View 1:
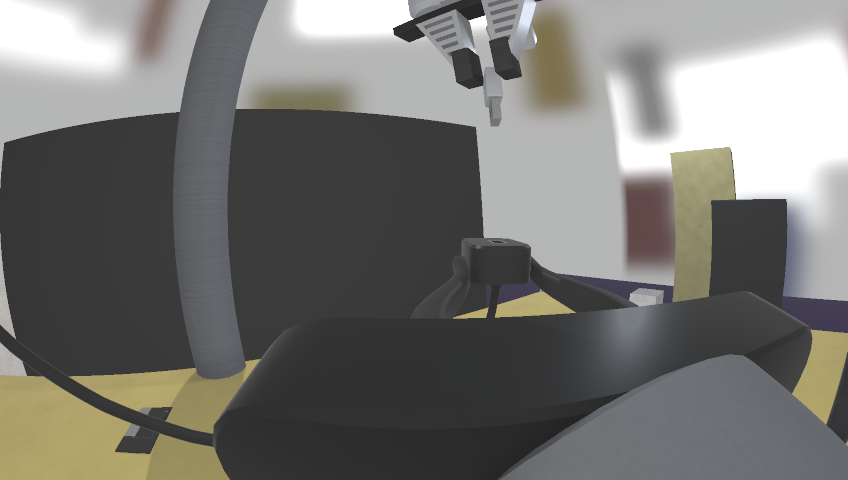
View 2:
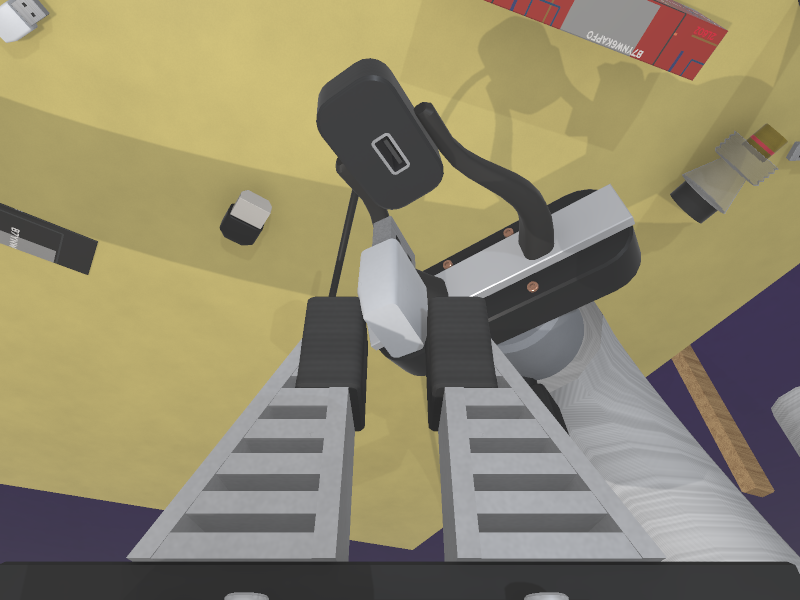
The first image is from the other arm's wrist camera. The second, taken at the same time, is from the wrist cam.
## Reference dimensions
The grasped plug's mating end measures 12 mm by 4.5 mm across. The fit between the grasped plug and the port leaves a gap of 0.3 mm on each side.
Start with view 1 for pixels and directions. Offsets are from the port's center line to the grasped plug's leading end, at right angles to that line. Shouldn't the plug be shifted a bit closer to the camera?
Yes

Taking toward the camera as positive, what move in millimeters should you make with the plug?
11 mm

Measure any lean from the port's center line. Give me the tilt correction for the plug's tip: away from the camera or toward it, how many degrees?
Away from the camera, 5°

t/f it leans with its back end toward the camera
false

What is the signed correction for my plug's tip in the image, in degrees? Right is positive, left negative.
-3°

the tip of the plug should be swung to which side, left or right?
left
